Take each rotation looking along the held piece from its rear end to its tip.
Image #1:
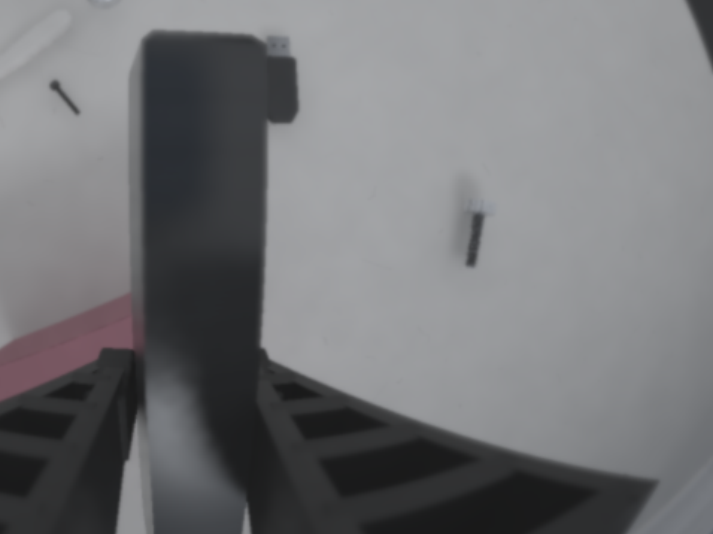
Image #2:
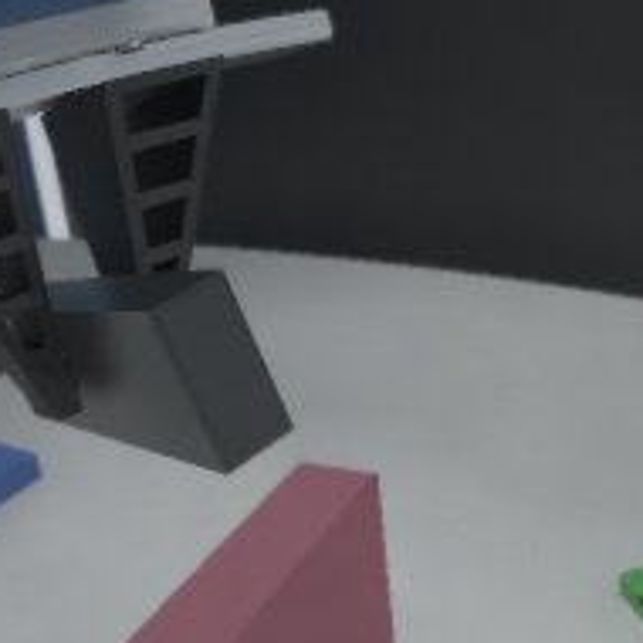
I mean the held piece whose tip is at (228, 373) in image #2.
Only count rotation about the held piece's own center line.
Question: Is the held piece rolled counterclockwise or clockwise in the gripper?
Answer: clockwise
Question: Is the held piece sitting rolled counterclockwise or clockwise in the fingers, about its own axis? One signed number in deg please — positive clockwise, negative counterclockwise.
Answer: +10
